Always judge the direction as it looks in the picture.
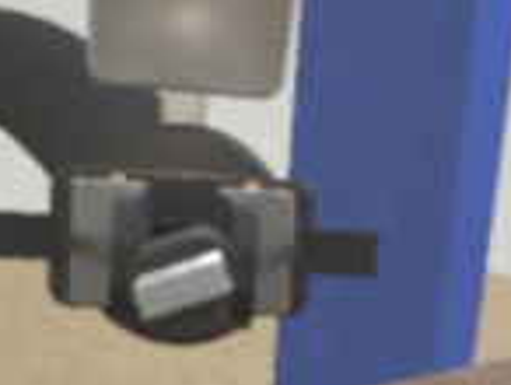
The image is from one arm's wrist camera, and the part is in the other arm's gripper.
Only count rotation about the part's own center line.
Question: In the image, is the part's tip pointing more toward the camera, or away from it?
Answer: Toward

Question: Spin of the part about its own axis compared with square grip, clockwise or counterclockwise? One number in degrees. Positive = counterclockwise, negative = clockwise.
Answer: 21
